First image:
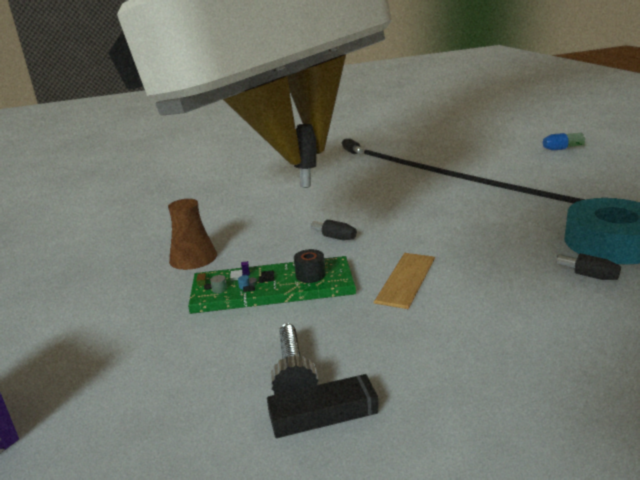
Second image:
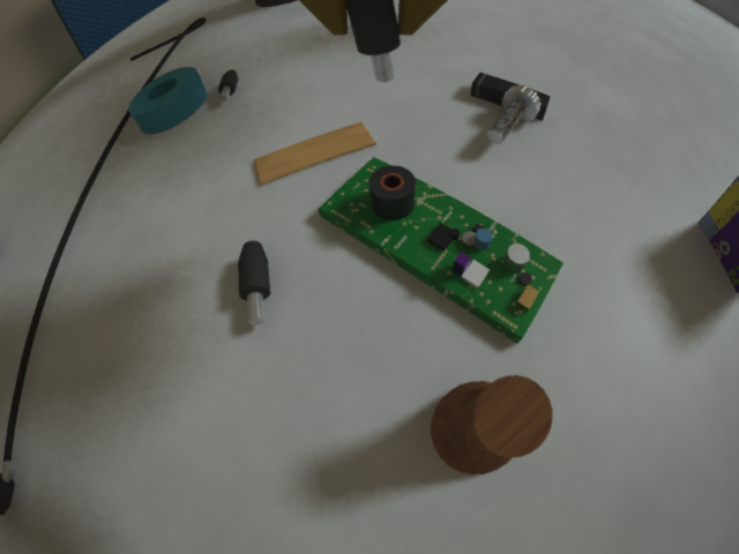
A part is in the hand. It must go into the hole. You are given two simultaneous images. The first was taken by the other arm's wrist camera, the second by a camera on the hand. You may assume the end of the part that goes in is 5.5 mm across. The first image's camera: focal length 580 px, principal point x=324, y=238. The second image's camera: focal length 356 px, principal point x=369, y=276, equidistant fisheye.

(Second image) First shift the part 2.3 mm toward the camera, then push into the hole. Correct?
No. Swing the part's top 6° right, pivoting on its leading end. Then make that move, and guide it straight in.
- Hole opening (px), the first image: x=308, y=256
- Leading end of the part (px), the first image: x=305, y=187
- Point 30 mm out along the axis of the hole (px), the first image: x=304, y=205
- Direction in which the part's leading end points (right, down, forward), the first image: [0.01, 0.93, 0.36]
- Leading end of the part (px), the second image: x=385, y=79
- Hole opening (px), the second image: x=392, y=181
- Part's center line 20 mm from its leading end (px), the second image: x=372, y=15
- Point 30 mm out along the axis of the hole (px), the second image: x=388, y=113
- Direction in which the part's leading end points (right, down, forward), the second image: [0.19, 0.44, 0.88]
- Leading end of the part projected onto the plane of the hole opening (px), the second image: x=391, y=177
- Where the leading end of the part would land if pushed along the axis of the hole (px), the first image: x=311, y=257
